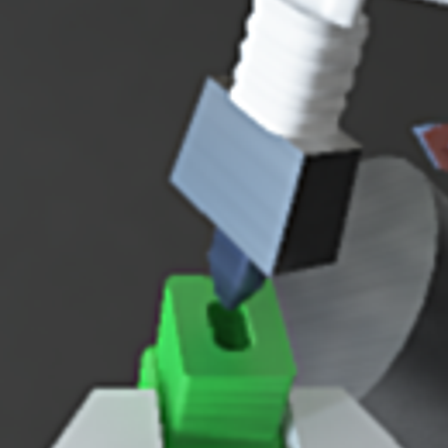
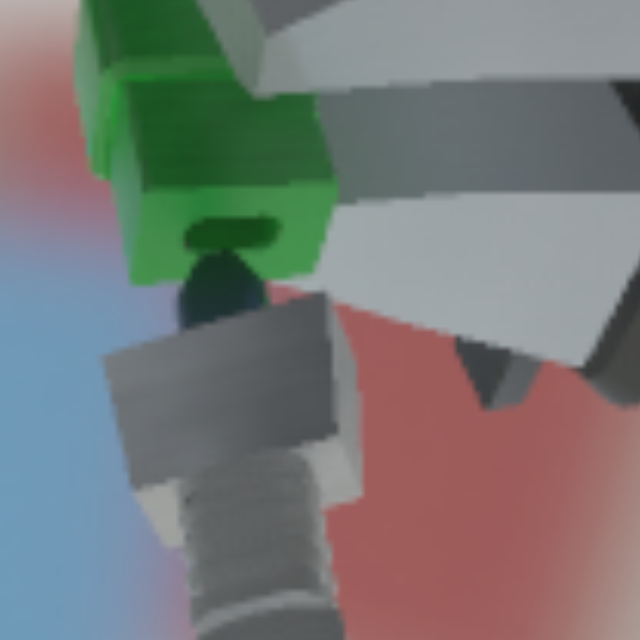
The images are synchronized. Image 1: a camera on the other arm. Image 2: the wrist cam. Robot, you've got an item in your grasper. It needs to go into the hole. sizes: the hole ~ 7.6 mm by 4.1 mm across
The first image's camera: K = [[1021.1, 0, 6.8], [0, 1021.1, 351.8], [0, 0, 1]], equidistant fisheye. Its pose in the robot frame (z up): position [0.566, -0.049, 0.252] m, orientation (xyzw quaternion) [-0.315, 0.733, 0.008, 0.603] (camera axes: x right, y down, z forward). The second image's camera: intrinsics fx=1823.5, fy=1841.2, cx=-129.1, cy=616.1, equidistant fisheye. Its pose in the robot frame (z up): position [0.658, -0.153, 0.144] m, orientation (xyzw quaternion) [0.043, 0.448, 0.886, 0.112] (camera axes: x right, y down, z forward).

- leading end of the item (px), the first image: (226, 300)
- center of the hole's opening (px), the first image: (229, 324)
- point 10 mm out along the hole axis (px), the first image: (244, 252)
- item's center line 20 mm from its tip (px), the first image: (276, 137)
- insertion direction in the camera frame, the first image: [0.00, 0.70, 0.71]
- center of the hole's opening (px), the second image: (232, 235)
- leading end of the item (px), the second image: (215, 259)
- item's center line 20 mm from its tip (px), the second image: (245, 461)
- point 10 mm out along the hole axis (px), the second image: (256, 339)
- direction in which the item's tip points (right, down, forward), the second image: [0.01, -0.84, 0.55]
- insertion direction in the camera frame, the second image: [-0.07, -0.89, 0.44]
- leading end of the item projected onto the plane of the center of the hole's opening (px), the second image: (211, 239)
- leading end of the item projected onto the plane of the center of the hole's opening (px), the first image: (223, 313)

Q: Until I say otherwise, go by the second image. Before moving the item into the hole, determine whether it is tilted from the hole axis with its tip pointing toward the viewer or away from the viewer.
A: away

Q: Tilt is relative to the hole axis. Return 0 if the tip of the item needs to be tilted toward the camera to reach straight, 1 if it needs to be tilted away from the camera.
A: 0

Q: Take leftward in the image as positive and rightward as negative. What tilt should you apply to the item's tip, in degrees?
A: 3°

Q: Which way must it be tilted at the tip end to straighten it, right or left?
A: left

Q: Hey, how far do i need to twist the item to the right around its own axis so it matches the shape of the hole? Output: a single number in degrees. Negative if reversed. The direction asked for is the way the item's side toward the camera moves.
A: 25

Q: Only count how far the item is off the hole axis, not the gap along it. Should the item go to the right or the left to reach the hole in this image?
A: The right
